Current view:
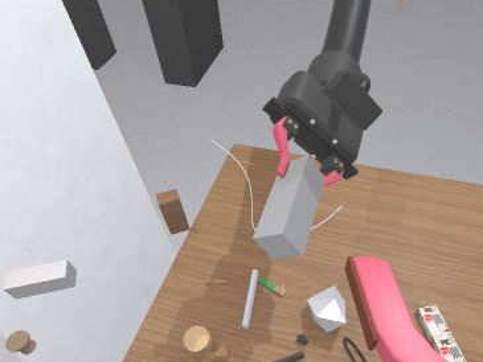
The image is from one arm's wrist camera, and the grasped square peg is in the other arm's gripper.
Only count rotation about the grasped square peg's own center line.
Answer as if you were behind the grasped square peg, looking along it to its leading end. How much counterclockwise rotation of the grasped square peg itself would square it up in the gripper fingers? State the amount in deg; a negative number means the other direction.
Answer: -16.6

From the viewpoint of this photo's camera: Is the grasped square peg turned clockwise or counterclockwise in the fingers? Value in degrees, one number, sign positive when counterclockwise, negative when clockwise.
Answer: -16.6

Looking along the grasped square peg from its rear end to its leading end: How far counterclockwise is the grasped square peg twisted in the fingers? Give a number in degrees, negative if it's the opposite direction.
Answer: 16.6
